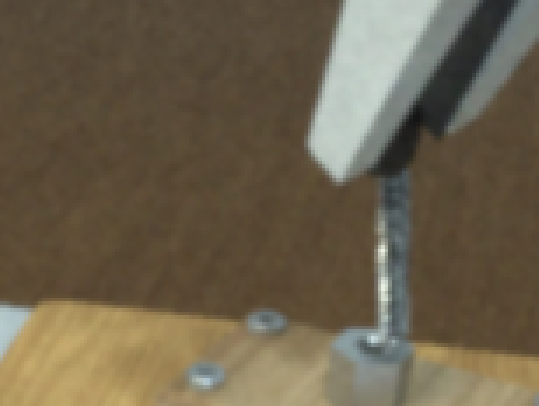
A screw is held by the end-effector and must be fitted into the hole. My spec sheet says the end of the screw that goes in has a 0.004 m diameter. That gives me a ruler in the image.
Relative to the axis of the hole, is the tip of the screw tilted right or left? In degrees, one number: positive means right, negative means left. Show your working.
Tip at (392, 335)
20 mm back along its center line: (394, 202)
If it were straight, that would be at (413, 200)
The difference has a component of 18.8 px left
At about 7.81 px/mm, that's 18.8 / 7.81 = 2.4 mm
Its top leans asin(2.4 / 20) = 7° that way, so its tip points right
Final answer: 7
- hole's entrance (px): (373, 345)
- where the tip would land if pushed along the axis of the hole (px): (392, 337)
